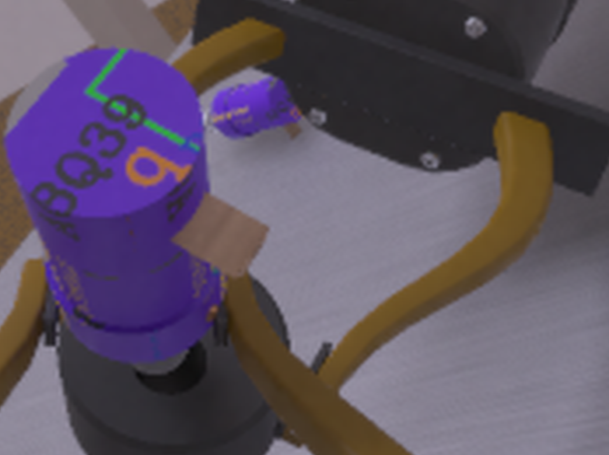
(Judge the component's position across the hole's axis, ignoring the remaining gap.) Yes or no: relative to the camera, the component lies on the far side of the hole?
Yes
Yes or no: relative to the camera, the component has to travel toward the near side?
Yes
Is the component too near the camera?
No
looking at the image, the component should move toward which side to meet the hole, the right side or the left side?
the right side
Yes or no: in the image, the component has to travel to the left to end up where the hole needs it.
No
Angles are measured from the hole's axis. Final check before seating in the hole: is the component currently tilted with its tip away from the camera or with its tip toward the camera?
It is tilted with its tip 9° away from the camera.
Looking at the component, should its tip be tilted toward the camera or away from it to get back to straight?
toward
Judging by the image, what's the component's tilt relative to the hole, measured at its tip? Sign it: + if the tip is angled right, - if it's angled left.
4°
